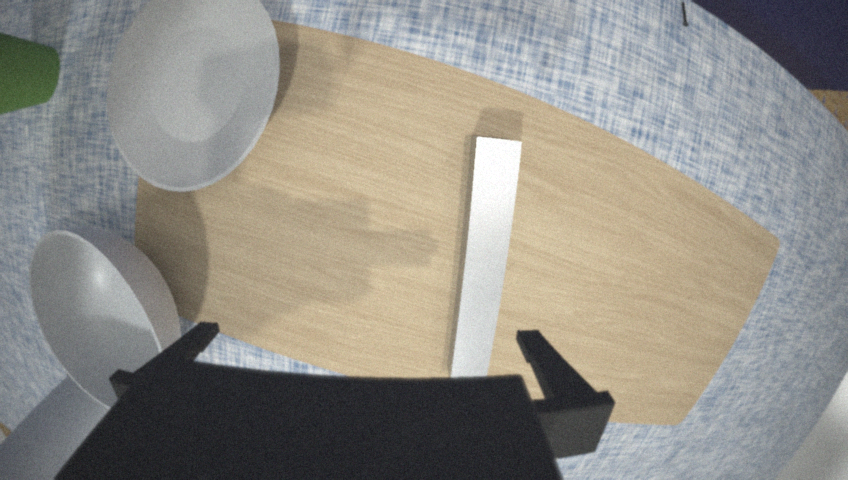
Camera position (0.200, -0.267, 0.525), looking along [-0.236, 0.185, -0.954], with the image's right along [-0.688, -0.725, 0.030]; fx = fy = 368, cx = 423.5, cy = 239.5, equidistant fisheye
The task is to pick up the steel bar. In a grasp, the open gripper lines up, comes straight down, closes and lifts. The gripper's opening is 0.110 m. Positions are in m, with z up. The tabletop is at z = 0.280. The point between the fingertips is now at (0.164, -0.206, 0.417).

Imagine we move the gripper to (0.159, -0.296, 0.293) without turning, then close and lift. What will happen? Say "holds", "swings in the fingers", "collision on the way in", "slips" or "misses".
swings in the fingers

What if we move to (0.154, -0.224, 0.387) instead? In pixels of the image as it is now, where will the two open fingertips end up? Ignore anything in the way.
(286, 283) and (543, 284)

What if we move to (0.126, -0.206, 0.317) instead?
(337, 285) and (510, 286)
